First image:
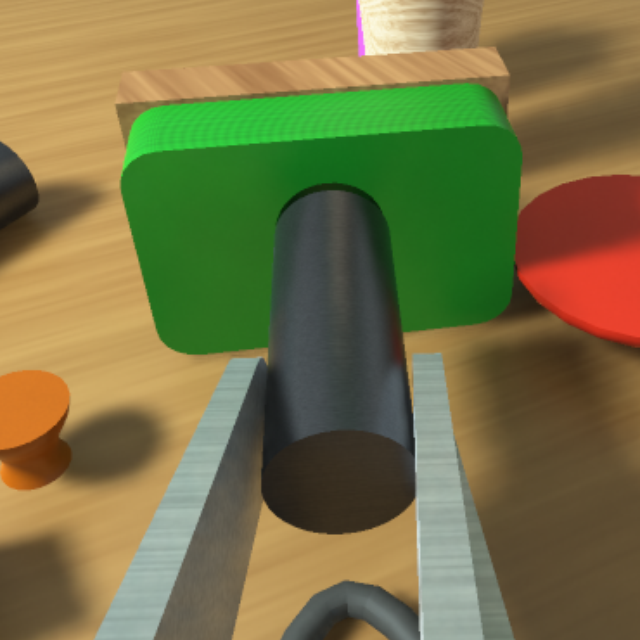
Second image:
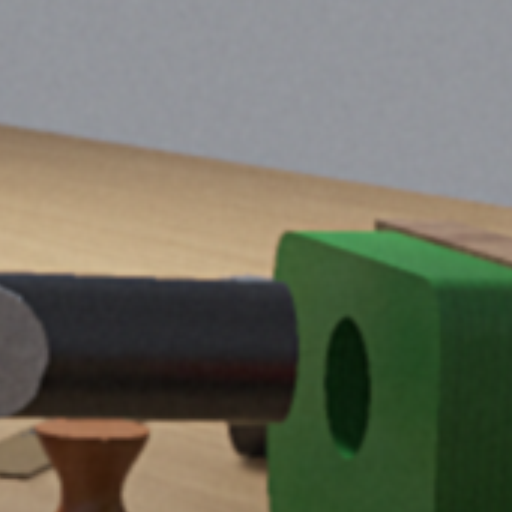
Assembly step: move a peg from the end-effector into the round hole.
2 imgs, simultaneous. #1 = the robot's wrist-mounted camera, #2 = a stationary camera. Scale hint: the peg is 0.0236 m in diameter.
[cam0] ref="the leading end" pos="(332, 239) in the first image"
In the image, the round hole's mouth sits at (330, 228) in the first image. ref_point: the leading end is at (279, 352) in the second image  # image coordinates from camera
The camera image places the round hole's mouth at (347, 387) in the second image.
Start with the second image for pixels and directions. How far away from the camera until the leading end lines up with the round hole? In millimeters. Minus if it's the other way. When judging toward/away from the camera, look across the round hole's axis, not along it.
1
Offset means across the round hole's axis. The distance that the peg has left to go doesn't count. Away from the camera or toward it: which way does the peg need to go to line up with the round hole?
away
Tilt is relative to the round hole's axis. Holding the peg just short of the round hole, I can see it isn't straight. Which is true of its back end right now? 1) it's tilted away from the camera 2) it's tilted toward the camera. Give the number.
1
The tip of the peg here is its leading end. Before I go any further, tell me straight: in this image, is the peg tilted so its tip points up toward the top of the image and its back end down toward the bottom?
No
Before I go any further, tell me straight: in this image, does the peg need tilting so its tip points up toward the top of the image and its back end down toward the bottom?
Yes
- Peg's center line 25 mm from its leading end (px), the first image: (335, 318)
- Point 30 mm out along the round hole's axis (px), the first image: (342, 318)
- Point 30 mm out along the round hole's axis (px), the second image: (174, 388)
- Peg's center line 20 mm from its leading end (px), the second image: (161, 349)
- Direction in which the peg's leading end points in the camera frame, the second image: [0.93, -0.02, 0.37]
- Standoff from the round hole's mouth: 12 mm
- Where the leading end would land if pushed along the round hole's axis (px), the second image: (348, 352)
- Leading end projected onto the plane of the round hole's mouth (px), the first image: (328, 206)
